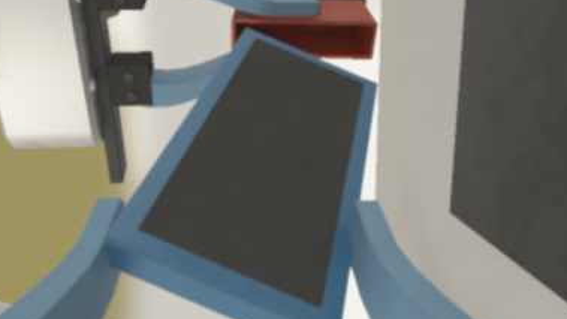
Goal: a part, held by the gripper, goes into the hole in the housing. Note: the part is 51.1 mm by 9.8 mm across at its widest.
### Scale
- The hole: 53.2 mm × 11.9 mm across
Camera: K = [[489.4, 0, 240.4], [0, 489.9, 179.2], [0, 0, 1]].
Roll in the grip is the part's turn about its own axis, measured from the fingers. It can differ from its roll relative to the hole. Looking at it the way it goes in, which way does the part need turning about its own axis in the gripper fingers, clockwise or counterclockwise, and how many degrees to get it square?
16° counterclockwise
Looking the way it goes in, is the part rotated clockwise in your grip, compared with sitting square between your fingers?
Yes
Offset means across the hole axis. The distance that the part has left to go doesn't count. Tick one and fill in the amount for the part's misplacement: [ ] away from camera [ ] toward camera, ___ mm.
Away from camera, 4.6 mm
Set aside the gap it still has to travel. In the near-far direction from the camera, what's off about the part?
It's too far from the camera.
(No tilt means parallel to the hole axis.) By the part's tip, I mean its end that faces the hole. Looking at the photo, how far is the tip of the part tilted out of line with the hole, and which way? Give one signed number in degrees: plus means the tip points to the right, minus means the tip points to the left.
14°
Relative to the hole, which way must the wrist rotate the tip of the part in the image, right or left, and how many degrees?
Left, 14 degrees
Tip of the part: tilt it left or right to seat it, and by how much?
Left by 14°
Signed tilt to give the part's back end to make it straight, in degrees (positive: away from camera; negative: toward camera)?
-4°
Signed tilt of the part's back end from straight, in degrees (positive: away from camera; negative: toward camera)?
+4°
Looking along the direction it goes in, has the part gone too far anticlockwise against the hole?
No
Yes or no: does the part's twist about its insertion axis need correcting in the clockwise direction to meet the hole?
No
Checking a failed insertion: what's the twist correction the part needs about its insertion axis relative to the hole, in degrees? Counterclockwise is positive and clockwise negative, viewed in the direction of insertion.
18°
